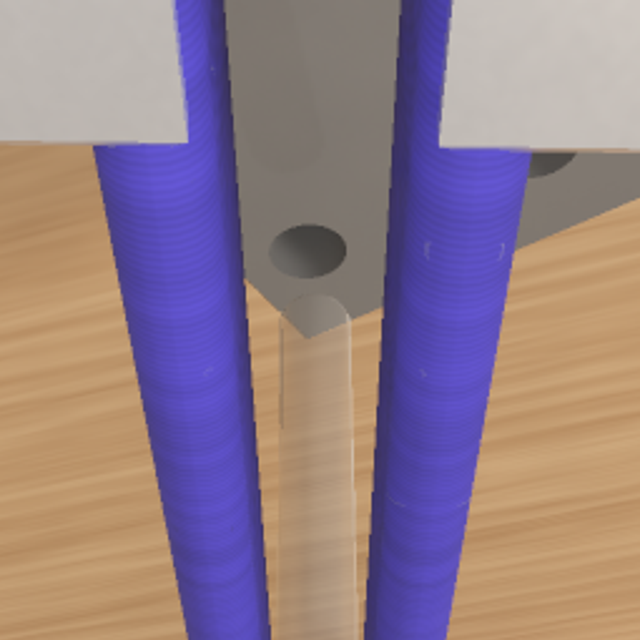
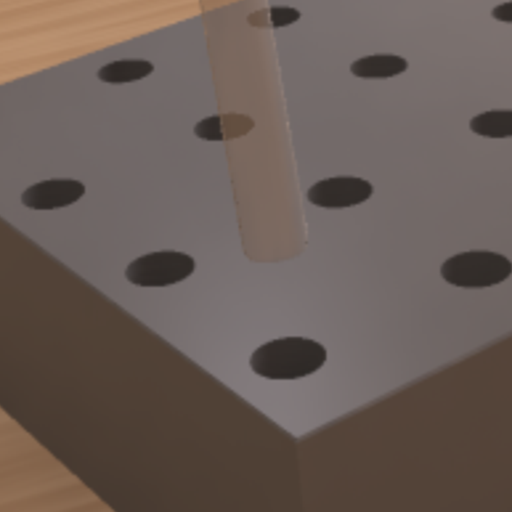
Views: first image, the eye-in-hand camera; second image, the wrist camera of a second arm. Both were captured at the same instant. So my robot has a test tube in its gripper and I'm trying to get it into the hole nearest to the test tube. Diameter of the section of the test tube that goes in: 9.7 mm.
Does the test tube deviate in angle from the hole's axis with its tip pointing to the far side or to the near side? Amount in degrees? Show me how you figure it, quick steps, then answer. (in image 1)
Tip at (315, 317)
30 mm back along its center line: (316, 495)
If it were straight, that would be at (330, 513)
The difference has a component of 16.8 px to the near side
At about 3.84 px/mm, that's 16.8 / 3.84 = 4.4 mm
Its tail end leans asin(4.4 / 30) = 8° that way, so its tip points to the far side
=> Far side, 8°

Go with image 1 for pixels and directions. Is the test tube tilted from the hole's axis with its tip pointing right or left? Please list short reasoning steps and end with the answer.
Tip at (315, 317)
30 mm back along its center line: (316, 495)
If it were straight, that would be at (330, 513)
The difference has a component of 12.0 px left
At about 7.8 px/mm, that's 12.0 / 7.8 = 1.5 mm
Its tail end leans asin(1.5 / 30) = 3° that way, so its tip points right
=> Right

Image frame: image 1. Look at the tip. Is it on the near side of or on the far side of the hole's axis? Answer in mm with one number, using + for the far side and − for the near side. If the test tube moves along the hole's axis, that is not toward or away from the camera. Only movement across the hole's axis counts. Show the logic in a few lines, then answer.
Image 1: tip at (315, 317), hole at (307, 252)
Image 2: tip at (276, 251), hole at (288, 358)
Let g be the gap along the axis, d the offset away from image 1's camera, and s the offset to the right in image 1
s ≈ 0.3 mm
In image 1 it looks 8.3 mm out along the axis: 0.77 g + 0.64 d = 8.3
In image 2 it looks 15.1 mm out along the axis: 0.85 g - 0.52 d + 0.02 s = 15.1
Solving: g = 14.8 mm, d = -4.8 mm
=> -4.8

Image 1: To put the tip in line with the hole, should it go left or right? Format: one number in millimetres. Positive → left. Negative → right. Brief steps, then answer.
Tip at (315, 317), hole at (307, 252)
Gap along the axis ≈ 14.8 mm
Pushed straight in, it lands at (308, 228)
Its miss has a component of 2.2 px right
Scale that way ≈ 7.02 px/mm
Offset = 2.2 / 7.02 = 0.3 mm
=> 0.3
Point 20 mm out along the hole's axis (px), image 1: (316, 371)
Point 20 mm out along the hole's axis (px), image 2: (274, 234)
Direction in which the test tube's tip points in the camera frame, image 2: [0.16, 0.98, 0.14]
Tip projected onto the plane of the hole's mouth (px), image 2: (286, 340)

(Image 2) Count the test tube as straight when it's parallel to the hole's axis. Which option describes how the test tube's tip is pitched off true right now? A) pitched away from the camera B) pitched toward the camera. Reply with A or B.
B

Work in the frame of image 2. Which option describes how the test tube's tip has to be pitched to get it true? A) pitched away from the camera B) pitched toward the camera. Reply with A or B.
A

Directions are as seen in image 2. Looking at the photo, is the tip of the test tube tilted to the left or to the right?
To the right.

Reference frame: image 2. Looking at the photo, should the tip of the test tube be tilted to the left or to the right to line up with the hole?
To the left.
